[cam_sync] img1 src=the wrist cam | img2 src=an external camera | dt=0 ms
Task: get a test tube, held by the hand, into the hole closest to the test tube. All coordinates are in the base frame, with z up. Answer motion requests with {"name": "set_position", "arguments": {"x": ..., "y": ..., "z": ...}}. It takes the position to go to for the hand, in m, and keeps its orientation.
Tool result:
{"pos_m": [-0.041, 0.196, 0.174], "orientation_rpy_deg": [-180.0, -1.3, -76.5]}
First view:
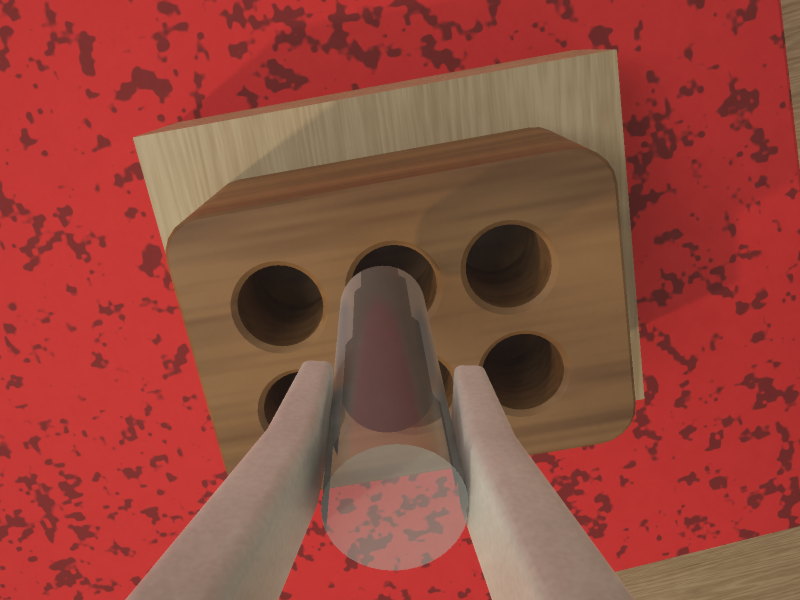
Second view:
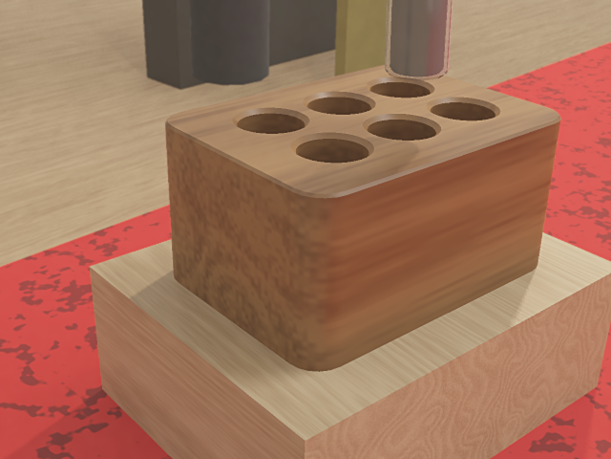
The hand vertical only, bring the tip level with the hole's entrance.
{"name": "set_position", "arguments": {"x": -0.041, "y": 0.196, "z": 0.157}}

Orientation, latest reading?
[-180.0, -1.3, -76.5]
